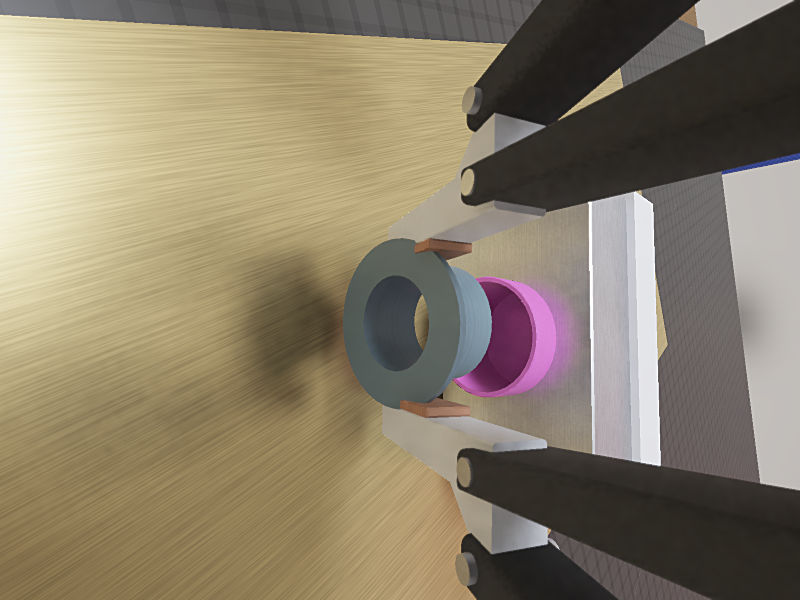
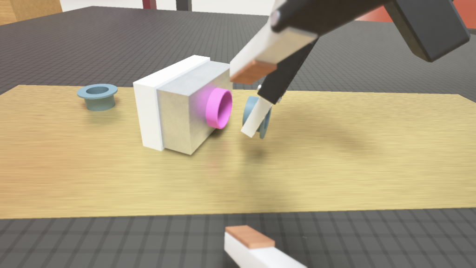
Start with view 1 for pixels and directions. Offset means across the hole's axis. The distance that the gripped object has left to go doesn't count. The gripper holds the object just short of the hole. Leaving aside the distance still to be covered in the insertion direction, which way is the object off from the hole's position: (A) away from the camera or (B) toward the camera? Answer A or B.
B
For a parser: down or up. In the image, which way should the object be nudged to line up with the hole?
down
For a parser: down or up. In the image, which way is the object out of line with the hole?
up
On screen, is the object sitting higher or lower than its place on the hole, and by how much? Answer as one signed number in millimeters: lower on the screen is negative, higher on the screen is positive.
+3.3 mm
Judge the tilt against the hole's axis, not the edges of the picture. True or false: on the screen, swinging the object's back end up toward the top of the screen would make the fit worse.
False
